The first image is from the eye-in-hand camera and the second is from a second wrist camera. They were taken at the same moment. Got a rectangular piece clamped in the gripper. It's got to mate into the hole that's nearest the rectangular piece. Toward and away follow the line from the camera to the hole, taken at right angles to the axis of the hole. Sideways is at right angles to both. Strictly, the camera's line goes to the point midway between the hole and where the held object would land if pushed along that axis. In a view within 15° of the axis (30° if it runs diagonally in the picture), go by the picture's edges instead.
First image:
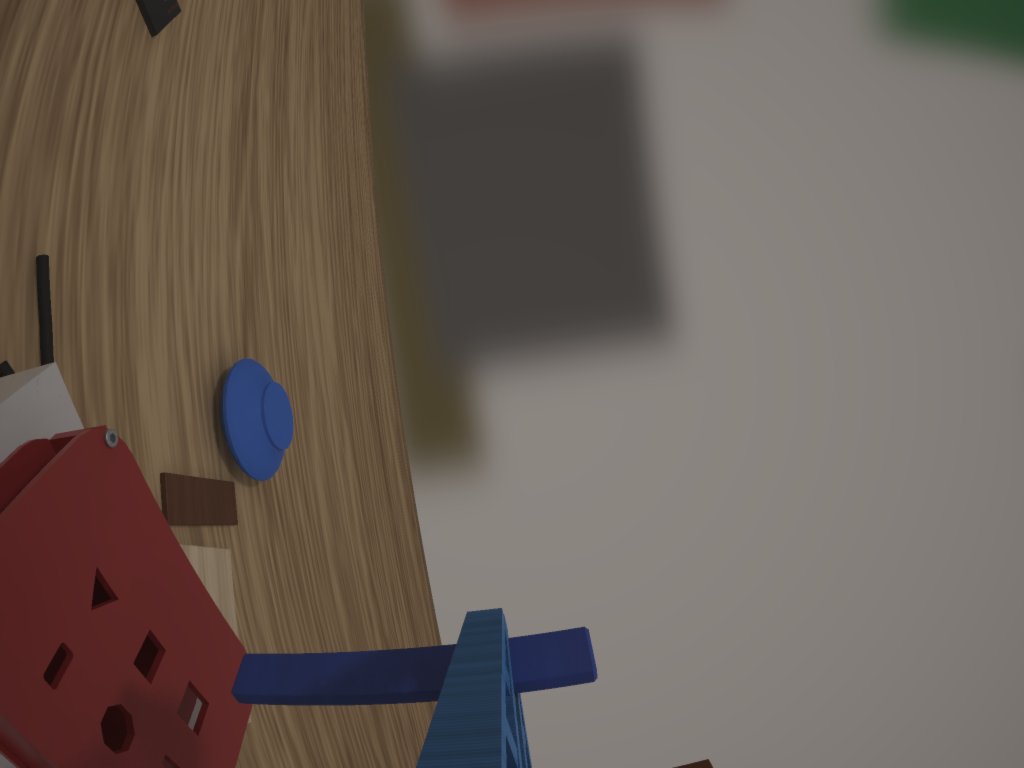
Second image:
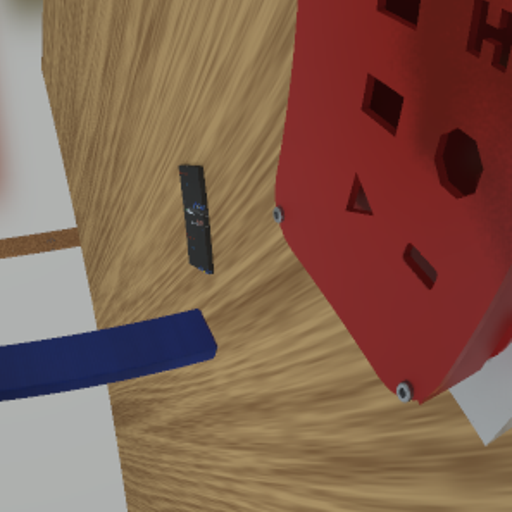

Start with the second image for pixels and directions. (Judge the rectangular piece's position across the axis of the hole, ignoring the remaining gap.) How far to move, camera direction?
1 mm toward the camera.
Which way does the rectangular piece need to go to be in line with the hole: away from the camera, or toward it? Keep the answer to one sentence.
It needs to go toward the camera.
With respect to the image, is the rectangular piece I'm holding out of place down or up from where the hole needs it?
up
